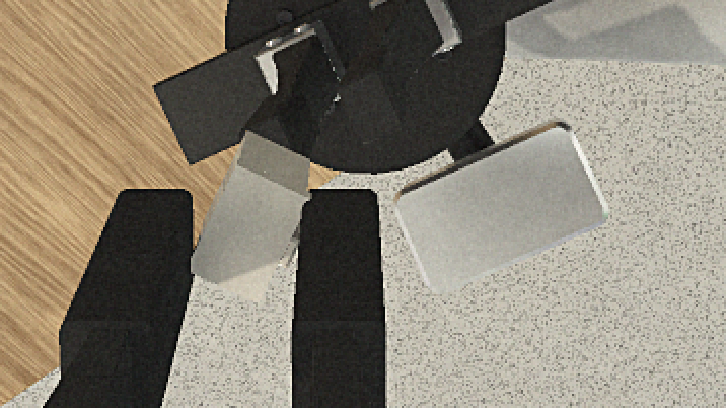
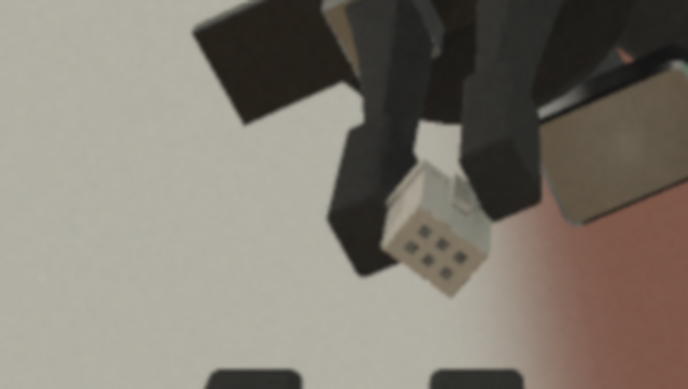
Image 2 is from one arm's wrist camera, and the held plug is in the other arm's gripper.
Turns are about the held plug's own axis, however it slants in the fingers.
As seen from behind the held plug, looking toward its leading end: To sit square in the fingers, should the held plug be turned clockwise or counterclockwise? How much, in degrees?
counterclockwise, 26°
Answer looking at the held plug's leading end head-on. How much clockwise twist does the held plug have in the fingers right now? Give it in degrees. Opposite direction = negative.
-26
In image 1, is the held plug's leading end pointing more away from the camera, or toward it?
away
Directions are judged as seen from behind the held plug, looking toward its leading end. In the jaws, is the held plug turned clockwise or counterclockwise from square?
clockwise
